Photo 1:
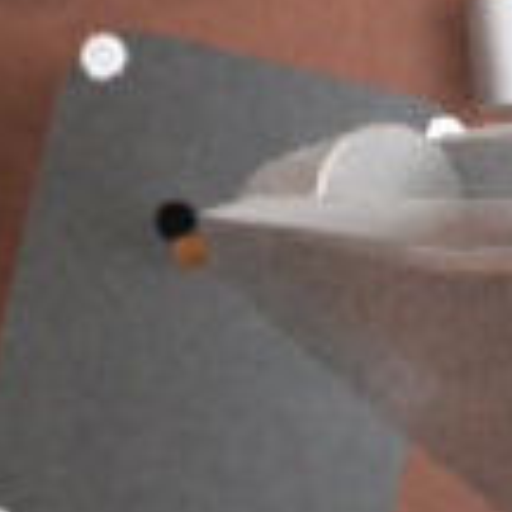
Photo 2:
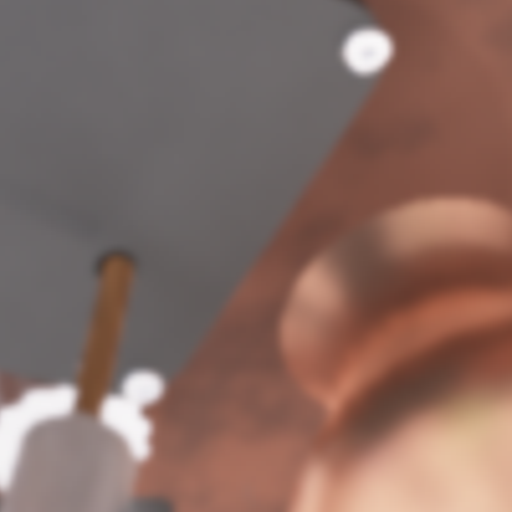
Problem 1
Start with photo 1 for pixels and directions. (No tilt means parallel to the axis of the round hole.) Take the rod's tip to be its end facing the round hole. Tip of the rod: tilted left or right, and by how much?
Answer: Left by 16°
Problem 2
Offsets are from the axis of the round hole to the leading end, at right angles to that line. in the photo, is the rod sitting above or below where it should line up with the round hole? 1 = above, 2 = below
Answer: 2
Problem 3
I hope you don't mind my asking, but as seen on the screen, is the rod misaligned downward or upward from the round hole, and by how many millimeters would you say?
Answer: Downward, 4.3 mm
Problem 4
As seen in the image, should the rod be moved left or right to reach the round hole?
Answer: Left
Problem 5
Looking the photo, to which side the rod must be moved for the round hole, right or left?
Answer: Left
